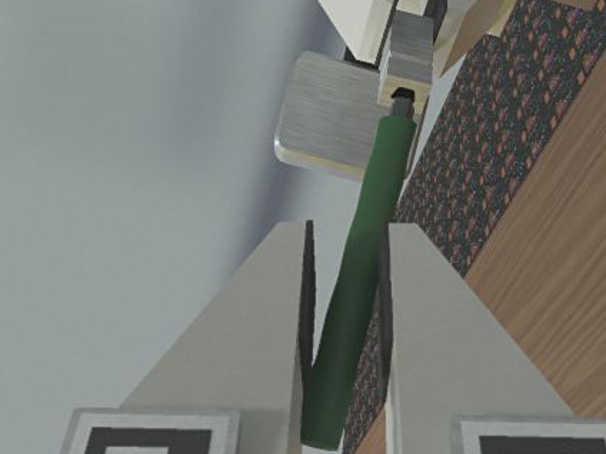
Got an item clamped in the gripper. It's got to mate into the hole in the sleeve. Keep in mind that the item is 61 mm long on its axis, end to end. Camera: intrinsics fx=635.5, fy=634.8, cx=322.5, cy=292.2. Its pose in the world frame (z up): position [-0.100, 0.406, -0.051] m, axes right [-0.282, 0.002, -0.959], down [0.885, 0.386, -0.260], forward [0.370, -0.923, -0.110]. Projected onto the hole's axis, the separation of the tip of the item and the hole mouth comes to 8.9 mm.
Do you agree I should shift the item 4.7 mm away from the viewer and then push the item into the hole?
No. Tilt the item's tail end 8.2 degrees to the right and 8.2 degrees toward the viewer, pivoting on its tip. Roll it 12.6 degrees clockwise, as seen from its tail end. Then make that move, and guide it straight in.

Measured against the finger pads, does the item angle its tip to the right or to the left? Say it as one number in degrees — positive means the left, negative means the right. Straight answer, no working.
-12.4

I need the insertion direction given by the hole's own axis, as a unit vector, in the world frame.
[-0.52, -0.85, 0.04]

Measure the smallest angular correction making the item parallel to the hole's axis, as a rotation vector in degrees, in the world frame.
[-4, 3, 10]

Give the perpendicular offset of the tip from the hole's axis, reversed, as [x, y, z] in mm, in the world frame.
[3.8, -2.4, -1.5]
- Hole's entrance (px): (404, 94)
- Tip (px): (403, 103)
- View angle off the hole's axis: 36.0 degrees
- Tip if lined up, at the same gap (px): (402, 125)
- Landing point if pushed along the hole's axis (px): (405, 72)
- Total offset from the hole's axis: 4.7 mm
